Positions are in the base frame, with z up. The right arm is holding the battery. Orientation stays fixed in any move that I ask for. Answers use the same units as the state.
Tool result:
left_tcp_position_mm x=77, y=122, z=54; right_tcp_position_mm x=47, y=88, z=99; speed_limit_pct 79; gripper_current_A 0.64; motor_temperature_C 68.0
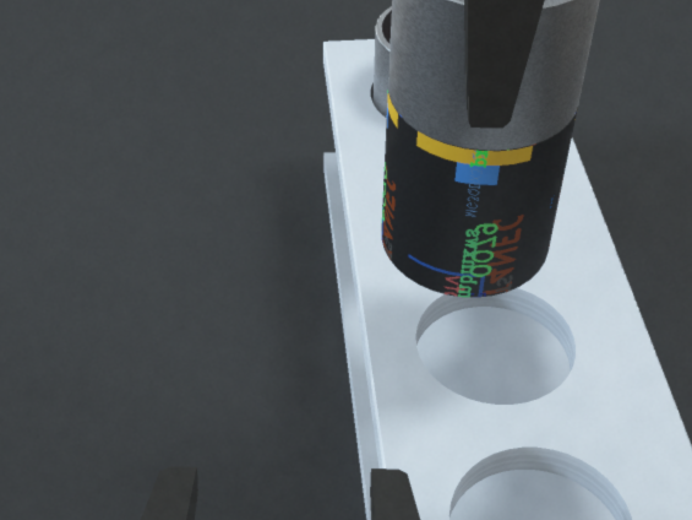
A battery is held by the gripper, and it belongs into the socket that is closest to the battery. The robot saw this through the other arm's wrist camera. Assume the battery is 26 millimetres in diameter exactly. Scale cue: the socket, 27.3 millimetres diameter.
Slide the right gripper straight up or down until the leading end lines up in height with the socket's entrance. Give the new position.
x=47, y=88, z=74
